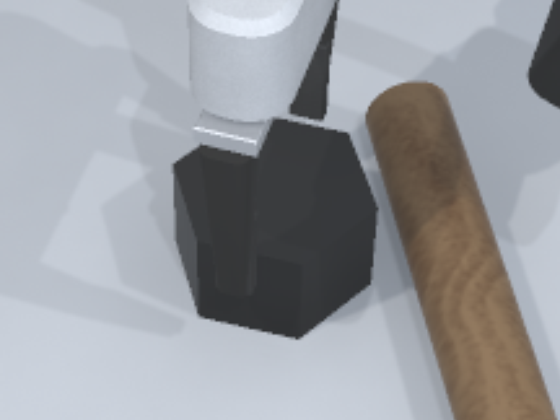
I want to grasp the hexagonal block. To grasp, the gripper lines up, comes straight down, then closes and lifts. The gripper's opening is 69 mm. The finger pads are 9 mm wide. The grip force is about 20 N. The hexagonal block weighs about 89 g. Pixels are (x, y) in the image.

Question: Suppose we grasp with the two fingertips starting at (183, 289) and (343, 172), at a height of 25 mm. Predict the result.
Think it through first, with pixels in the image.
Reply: Way in: a finger hits the hexagonal block at (348, 134).
Answer: A finger hits the hexagonal block on the way in.
